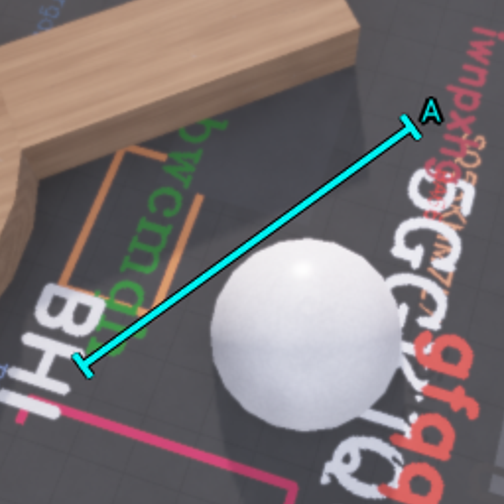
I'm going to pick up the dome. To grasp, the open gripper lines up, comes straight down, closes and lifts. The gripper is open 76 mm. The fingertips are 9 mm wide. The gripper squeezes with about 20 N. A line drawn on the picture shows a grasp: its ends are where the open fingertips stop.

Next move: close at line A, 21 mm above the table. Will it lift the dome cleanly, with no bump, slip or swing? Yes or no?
No
